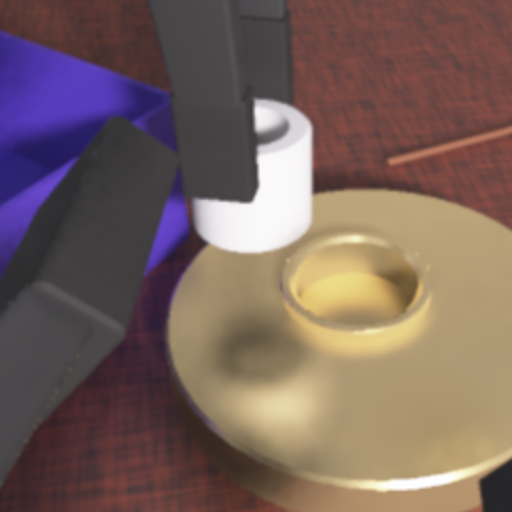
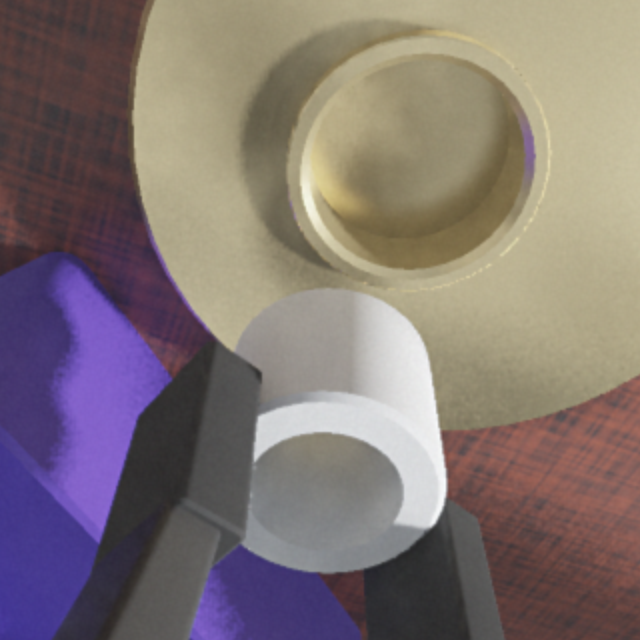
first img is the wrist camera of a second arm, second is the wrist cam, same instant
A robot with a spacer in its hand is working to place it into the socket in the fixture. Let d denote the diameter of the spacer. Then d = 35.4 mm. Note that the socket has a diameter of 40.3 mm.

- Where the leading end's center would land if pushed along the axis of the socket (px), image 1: (257, 278)
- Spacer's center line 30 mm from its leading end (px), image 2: (324, 490)
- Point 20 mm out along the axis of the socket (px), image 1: (357, 229)
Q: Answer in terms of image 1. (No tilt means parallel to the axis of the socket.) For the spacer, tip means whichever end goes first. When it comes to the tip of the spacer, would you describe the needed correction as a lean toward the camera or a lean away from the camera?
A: Away
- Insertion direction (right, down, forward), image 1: [-0.02, 0.77, 0.63]
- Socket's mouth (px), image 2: (417, 176)
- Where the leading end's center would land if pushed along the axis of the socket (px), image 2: (328, 305)
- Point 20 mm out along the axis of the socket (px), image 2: (430, 222)
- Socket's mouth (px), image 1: (356, 278)
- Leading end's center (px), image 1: (253, 216)
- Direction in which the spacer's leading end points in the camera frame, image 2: [0.04, -0.56, 0.83]
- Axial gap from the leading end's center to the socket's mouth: 25.1 mm
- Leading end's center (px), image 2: (330, 376)
